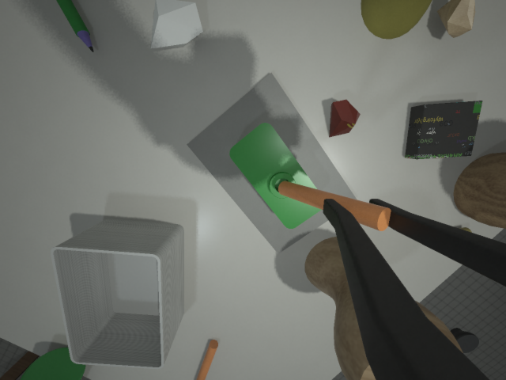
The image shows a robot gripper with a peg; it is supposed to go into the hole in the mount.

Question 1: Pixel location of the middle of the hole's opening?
(282, 185)
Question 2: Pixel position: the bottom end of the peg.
(284, 188)
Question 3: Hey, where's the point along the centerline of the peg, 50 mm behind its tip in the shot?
(332, 203)
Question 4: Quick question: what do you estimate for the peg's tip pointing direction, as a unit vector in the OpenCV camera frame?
[-0.48, -0.20, 0.85]
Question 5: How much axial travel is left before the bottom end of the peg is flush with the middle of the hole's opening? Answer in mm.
Can't tell exactly from this far: probably 0 to 17 mm. A closer look would settle it.
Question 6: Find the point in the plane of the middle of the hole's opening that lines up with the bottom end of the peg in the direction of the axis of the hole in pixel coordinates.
(282, 185)
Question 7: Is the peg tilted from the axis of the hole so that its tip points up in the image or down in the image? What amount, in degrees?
down, 1 degree
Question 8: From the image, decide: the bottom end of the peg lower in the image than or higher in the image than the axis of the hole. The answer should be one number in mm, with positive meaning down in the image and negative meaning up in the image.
-0.3
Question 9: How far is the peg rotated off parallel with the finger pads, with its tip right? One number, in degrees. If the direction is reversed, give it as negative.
-29
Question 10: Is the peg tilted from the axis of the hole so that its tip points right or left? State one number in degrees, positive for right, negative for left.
-29
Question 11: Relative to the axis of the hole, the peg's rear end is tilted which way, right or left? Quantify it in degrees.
right, 29 degrees
